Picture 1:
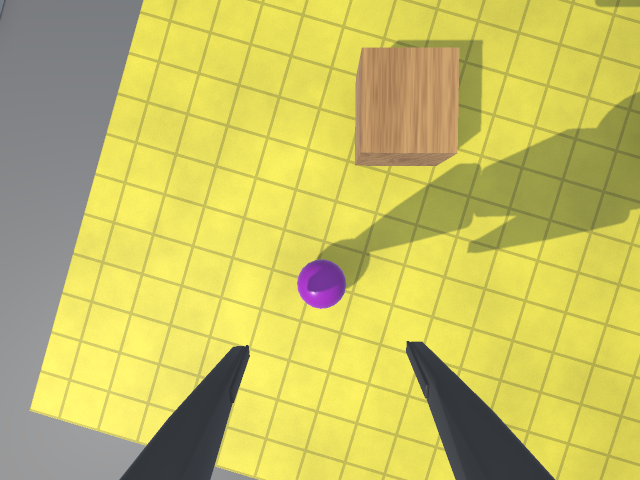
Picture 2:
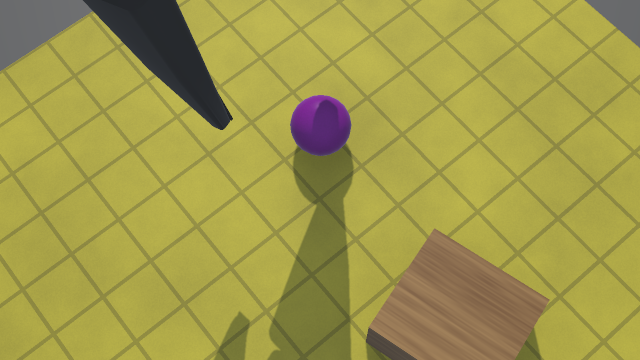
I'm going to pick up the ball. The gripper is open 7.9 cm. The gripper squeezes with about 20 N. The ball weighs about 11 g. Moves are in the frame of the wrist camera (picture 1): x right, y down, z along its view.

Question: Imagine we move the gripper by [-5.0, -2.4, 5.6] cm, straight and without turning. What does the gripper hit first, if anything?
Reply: The ball

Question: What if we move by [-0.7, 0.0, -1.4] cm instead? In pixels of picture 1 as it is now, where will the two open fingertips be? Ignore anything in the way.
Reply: [228, 360] and [399, 356]

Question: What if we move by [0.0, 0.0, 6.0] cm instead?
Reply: [268, 320] and [382, 317]

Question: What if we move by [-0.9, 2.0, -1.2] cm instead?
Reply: [224, 402] and [393, 398]

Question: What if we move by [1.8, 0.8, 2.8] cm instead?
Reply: [289, 347] and [422, 344]
